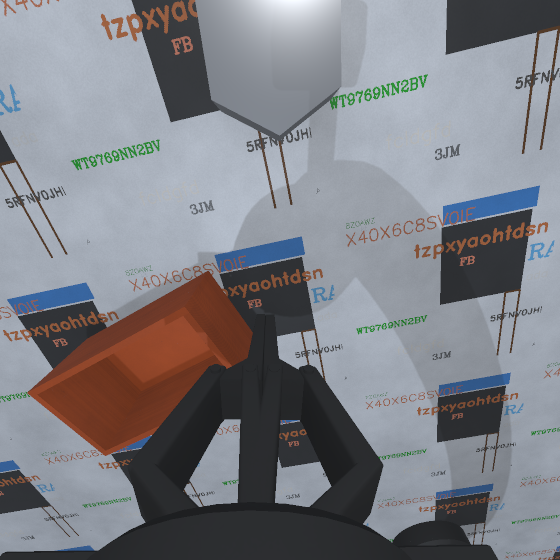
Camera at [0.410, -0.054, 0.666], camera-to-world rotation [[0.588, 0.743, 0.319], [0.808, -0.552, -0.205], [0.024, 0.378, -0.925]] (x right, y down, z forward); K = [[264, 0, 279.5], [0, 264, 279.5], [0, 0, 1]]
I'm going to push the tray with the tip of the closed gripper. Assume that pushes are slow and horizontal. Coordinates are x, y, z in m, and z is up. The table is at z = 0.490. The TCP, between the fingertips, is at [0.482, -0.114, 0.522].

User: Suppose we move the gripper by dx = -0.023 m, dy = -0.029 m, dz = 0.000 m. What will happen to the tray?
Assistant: It slides, and turns counterclockwise by about 5° (seen from above).
